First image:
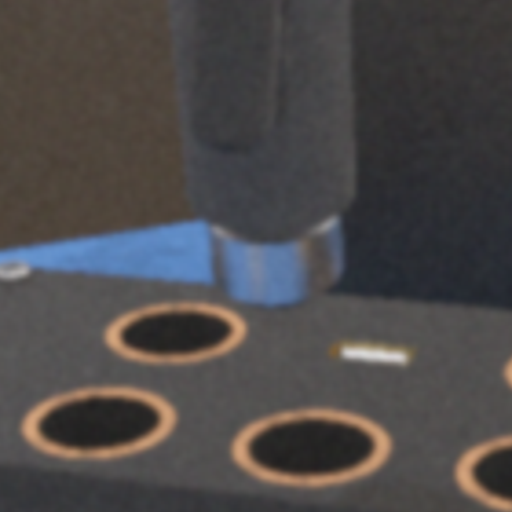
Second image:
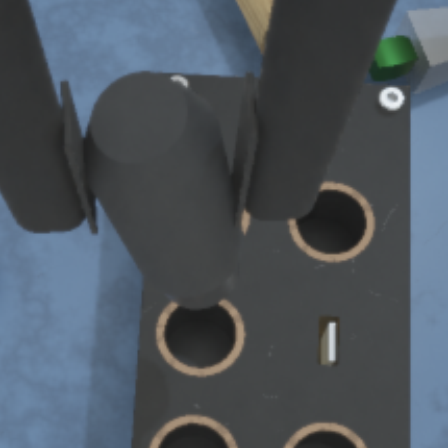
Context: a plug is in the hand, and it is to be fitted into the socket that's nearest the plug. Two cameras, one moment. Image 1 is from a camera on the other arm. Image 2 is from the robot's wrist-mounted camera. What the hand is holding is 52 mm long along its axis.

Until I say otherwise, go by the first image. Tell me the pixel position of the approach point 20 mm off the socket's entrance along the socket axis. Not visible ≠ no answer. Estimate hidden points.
(307, 312)
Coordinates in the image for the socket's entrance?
(311, 446)
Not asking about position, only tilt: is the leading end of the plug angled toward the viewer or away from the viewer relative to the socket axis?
Away
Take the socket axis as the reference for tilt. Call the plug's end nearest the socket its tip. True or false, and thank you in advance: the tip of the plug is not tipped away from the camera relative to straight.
False
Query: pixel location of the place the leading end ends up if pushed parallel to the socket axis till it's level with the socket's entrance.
(283, 445)
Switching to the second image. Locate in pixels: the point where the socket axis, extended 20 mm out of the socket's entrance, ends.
(201, 299)
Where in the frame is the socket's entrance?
(200, 333)
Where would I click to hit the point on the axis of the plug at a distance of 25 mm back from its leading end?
(177, 215)
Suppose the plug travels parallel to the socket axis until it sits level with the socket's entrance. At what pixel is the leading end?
(199, 318)
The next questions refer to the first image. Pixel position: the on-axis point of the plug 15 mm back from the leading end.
(271, 185)
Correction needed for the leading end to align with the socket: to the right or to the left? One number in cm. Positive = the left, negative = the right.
-0.37
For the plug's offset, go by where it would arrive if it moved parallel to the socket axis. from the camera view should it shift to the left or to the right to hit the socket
to the right
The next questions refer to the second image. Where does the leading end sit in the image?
(200, 274)
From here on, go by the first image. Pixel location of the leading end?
(277, 283)
